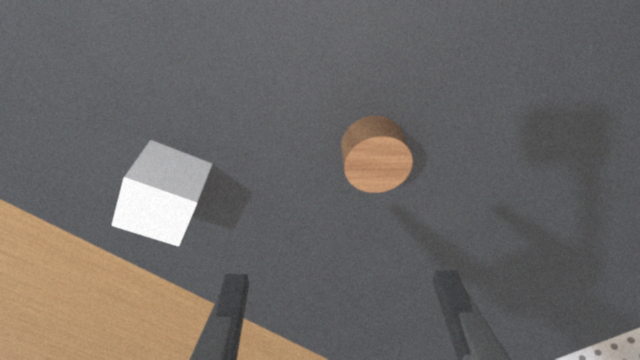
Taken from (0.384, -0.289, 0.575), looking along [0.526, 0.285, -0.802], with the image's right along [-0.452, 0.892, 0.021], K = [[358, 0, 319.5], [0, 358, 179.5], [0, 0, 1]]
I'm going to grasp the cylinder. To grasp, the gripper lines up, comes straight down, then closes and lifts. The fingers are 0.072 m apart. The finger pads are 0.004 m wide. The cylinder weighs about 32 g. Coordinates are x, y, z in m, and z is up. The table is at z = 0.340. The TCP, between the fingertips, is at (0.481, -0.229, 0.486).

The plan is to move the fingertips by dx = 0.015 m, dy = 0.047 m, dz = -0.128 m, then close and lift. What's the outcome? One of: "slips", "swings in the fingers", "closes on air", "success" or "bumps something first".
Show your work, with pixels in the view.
Open fingertips: (326, 165) and (423, 164)
Their height above the table: 0.018 m
Way in: clear.
The fingers overlap it by 0.012 m from their tips.
Width at the pads: 0.046 m
Once gripped, the pads press on it about 15° from head-on.
Weight: about 32 g
Center of mass: (375, 154), 0.007 m horizontally from the middle of where it's gripped
The pads can hold that.
Answer: success

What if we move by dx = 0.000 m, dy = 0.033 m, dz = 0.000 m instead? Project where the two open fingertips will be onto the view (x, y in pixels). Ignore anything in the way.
(324, 300) and (496, 297)

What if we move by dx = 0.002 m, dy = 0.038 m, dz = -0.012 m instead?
(330, 282) and (490, 279)

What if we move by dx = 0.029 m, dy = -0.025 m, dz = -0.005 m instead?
(171, 292) and (341, 289)

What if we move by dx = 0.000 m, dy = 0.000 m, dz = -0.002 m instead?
(249, 275) and (431, 272)

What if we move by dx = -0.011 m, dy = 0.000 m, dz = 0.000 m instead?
(258, 262) and (451, 258)

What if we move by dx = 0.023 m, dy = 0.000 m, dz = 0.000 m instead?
(230, 309) and (400, 306)

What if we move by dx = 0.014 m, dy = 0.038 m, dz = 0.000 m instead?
(320, 320) and (482, 317)

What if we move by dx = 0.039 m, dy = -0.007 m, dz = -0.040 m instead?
(220, 256) and (356, 253)
